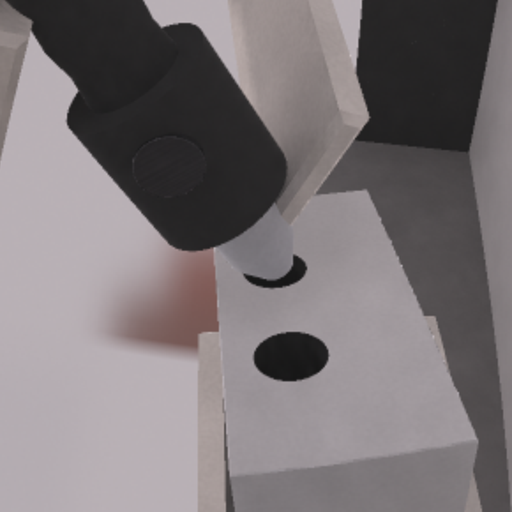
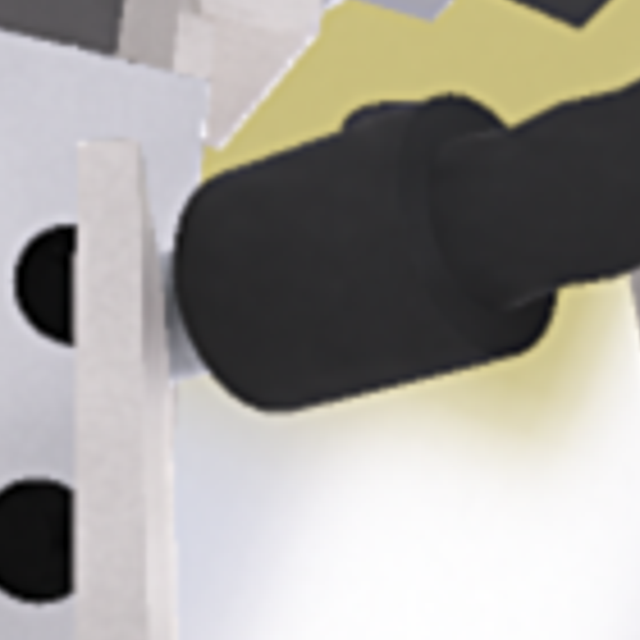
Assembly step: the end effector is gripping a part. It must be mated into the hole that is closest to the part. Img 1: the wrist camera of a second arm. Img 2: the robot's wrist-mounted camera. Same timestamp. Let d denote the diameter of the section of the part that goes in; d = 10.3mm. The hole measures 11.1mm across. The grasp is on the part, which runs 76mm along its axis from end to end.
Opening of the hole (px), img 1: (291, 355)
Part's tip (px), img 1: (277, 265)
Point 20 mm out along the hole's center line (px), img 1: (284, 241)
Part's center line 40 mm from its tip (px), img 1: (115, 53)
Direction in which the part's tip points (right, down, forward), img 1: [0.47, 0.67, 0.57]
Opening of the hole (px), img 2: (73, 284)
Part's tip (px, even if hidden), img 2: (115, 332)
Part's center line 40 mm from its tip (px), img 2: (524, 210)
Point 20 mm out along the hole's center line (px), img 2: (146, 246)
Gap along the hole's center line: 12 mm
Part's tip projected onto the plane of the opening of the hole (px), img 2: (72, 350)
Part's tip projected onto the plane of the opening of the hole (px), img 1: (282, 331)
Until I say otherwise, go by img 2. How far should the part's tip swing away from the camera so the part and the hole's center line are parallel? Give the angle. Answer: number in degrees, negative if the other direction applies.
27
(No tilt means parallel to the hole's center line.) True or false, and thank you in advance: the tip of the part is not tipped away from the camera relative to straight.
True
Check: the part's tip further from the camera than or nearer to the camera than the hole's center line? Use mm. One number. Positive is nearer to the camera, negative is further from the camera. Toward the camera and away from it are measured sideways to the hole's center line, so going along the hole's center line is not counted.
3
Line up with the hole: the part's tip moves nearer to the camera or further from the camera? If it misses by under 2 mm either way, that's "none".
Further
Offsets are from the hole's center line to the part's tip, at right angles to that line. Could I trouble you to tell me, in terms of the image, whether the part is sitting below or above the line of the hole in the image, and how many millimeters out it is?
Below, 5 mm
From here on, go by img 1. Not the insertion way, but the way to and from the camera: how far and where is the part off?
6 mm too far from the camera
